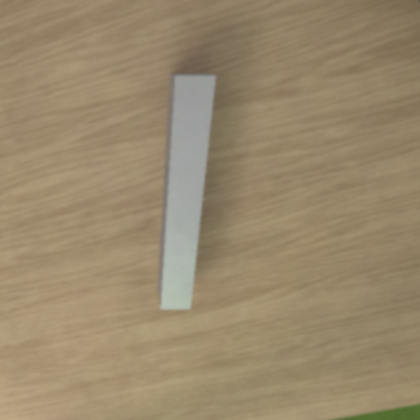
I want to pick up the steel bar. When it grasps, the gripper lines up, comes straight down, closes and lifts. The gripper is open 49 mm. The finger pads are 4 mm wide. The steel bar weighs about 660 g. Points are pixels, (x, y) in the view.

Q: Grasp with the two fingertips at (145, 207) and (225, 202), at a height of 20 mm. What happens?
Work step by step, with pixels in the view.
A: Way in: clear.
The fingers overlap it by 11 mm from their tips.
Width at the pads: 20 mm
Once gripped, the pads press on it head-on.
Weight: about 660 g
Center of mass: (181, 202), 1 mm horizontally from the middle of where it's gripped
The pads can hold that.
Answer: It's held firmly, and lifts cleanly.
